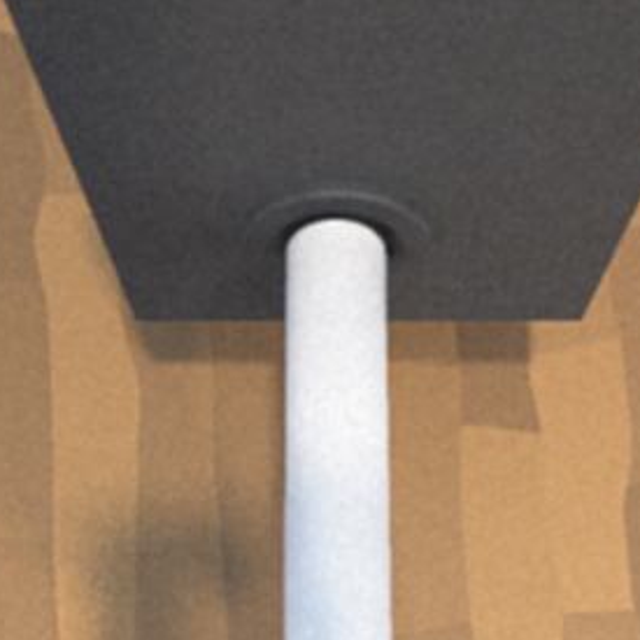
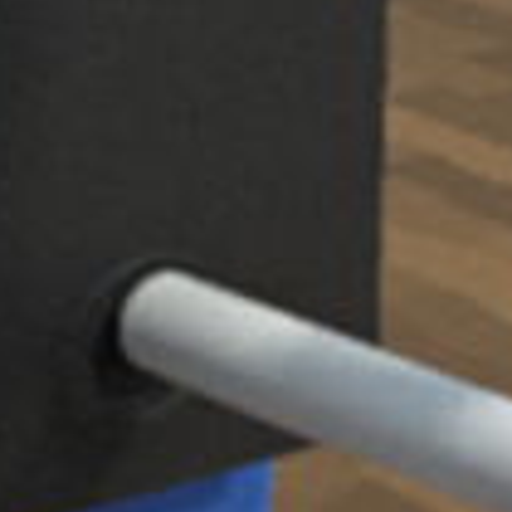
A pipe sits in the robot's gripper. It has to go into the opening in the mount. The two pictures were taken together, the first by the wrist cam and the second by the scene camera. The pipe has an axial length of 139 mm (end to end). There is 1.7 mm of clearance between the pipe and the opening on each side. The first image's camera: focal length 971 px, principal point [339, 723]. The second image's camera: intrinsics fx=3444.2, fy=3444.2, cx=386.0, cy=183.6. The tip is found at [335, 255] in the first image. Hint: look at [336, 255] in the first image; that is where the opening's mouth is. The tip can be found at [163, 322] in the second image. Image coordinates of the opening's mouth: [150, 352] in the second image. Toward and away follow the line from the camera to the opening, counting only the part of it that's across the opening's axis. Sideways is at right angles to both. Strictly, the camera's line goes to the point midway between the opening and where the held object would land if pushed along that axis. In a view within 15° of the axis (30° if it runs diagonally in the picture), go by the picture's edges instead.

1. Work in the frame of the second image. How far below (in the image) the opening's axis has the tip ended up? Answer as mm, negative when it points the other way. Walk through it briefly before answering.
Tip at [163, 322], opening at [150, 352]
Gap along the axis ≈ 2.9 mm
Pushed straight in, it lands at [150, 314]
Its miss has a component of 32.3 px toward the top of the picture
Scale that way ≈ 8.31 px/mm
Offset = 32.3 / 8.31 = 3.9 mm
So: -3.9

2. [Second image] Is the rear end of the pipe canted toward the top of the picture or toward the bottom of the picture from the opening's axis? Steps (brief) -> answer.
Tip at [163, 322]
50 mm back along its center line: [419, 425]
If it were straight, that would be at [417, 467]
The difference has a component of 37.3 px toward the top of the picture
At about 9.21 px/mm, that's 37.3 / 9.21 = 4.0 mm
Its rear end leans asin(4.0 / 50) = 5° that way, so its tip points toward the bottom of the picture
So: Up

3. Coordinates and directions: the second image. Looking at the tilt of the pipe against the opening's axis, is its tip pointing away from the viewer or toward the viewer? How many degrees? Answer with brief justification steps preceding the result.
Tip at [163, 322]
50 mm back along its center line: [419, 425]
If it were straight, that would be at [417, 467]
The difference has a component of 17.8 px toward the viewer
At about 6.59 px/mm, that's 17.8 / 6.59 = 2.7 mm
Its rear end leans asin(2.7 / 50) = 3° that way, so its tip points away from the viewer
So: 3° away

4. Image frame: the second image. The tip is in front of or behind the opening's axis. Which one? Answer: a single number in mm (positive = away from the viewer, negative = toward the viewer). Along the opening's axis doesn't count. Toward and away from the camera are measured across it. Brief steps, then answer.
The second image: tip at [163, 322], opening at [150, 352]
The first image: tip at [335, 255], opening at [336, 255]
Let g be the gap along the axis, d the offset away from the second image's camera, and s the offset downward in the second image
s ≈ -3.9 mm
In the second image it looks -0.5 mm out along the axis: 0.64 g + 0.77 d + 0.01 s = -0.5
In the first image it looks -0.1 mm across the axis (right is positive): 0.8 d - 0.6 s = -0.1
Solving: g = 2.9 mm, d = -3.0 mm
So: -3.0

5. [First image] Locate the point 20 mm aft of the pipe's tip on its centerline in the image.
[336, 406]

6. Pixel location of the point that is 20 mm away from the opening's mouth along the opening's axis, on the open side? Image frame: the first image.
[336, 407]

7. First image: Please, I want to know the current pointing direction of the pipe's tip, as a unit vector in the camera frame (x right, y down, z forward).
[-0.01, -0.98, 0.19]

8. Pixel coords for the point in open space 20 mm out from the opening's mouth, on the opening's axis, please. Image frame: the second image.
[244, 407]

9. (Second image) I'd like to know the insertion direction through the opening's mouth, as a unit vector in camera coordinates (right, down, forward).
[-0.60, -0.29, 0.75]

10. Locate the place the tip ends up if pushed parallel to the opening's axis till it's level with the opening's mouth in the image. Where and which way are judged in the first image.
[335, 233]

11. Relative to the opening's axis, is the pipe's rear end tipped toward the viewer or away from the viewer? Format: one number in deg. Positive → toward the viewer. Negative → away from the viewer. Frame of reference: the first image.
6
